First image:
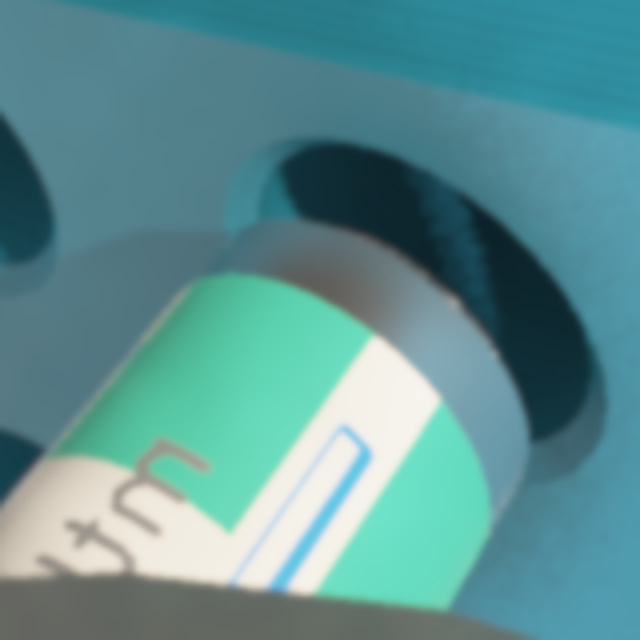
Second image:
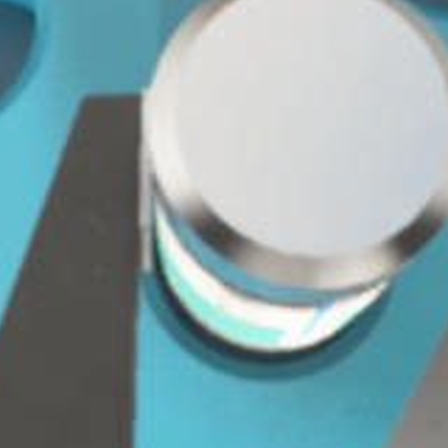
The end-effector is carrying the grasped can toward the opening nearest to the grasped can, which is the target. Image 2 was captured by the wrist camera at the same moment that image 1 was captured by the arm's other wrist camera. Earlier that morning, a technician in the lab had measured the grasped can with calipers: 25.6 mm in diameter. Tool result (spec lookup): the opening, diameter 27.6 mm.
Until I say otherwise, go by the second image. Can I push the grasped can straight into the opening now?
Yes. It's lined up and straight, so guide it straight in.

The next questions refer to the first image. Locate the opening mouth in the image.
(401,313)

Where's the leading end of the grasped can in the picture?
(375,346)

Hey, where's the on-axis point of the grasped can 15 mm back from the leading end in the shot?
(267,497)

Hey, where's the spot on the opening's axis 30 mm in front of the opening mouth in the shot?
(176,629)

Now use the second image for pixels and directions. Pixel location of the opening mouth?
(265,239)

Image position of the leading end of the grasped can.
(269,233)

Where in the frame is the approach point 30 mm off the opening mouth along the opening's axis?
(283,186)

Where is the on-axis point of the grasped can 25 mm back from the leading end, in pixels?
(285,189)

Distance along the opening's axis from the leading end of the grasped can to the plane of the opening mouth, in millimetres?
3.8 mm

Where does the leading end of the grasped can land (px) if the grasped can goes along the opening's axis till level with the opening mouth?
(267,239)

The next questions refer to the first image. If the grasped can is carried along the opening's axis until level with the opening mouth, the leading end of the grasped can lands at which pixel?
(400,311)

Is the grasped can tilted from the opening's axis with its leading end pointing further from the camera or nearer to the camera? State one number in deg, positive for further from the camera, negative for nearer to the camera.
0
